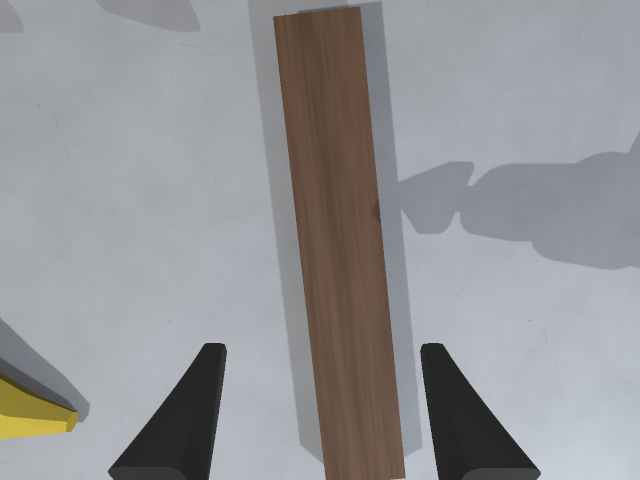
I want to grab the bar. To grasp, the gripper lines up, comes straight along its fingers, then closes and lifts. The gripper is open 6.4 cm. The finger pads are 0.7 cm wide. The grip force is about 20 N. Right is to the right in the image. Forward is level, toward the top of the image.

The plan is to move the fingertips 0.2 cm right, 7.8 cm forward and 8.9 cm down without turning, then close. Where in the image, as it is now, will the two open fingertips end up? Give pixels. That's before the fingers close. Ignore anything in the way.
[267, 146] and [387, 145]

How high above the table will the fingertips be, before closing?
0.9 cm

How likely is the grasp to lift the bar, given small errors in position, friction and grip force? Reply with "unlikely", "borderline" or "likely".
likely
